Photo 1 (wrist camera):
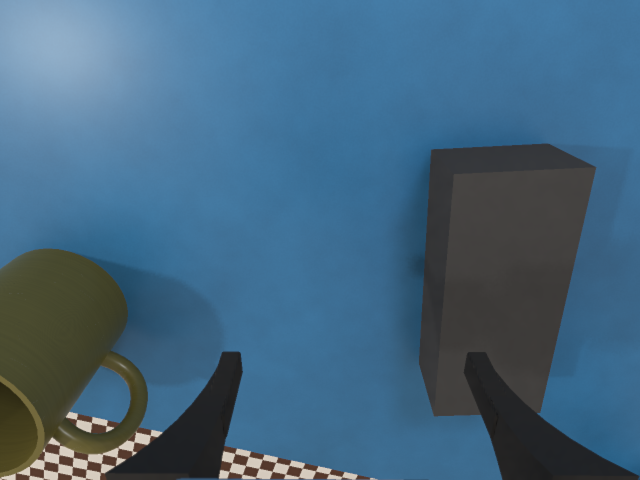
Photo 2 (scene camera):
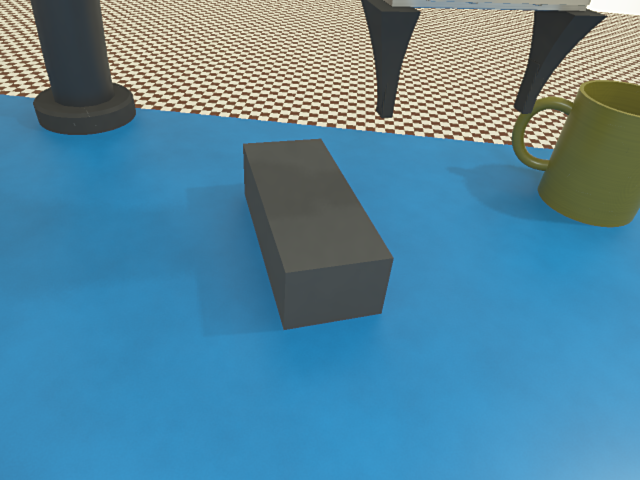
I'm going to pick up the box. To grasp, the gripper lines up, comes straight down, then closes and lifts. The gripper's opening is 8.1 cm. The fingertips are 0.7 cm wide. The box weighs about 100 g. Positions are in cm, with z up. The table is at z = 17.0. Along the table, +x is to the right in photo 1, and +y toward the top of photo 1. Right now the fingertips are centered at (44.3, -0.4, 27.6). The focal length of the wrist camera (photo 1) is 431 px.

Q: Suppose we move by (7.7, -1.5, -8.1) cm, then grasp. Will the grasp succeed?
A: Yes
